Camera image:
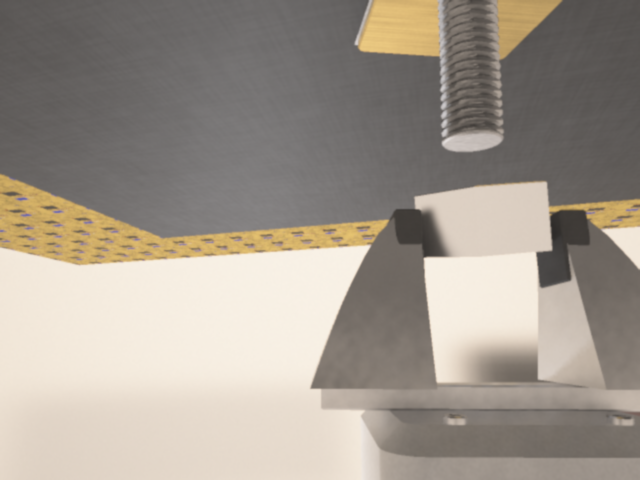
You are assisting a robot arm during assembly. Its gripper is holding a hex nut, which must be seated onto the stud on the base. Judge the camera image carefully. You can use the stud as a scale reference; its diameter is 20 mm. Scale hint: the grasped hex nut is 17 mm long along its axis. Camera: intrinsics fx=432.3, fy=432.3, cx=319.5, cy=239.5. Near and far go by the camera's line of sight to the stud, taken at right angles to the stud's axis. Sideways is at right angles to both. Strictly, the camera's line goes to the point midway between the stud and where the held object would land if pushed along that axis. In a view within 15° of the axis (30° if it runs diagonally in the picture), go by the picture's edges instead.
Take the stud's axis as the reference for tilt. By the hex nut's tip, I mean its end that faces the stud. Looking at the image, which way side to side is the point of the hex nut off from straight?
Left
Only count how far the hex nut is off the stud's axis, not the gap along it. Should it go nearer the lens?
No
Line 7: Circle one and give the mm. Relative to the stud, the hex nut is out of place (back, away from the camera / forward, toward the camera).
Forward, toward the camera, 23.3 mm
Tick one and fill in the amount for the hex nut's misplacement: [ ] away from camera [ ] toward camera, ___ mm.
Toward camera, 23.3 mm
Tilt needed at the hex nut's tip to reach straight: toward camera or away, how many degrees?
Away, 8°
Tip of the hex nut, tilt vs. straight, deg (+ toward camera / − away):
8°
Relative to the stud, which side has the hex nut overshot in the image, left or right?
Right
